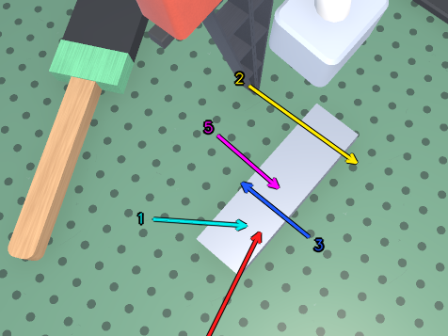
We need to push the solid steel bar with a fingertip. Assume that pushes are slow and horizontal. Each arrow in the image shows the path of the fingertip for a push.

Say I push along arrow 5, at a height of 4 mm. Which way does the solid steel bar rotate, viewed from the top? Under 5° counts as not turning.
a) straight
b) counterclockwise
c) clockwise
a
